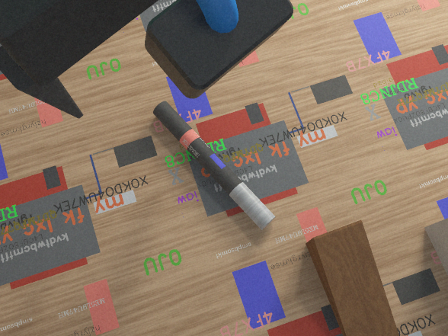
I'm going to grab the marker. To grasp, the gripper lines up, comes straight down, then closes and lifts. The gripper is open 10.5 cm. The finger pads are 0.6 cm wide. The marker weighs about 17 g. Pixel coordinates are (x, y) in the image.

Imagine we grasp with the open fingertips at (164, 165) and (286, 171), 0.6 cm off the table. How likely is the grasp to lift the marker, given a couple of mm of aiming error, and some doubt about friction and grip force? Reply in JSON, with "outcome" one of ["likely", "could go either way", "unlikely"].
{"outcome": "could go either way"}
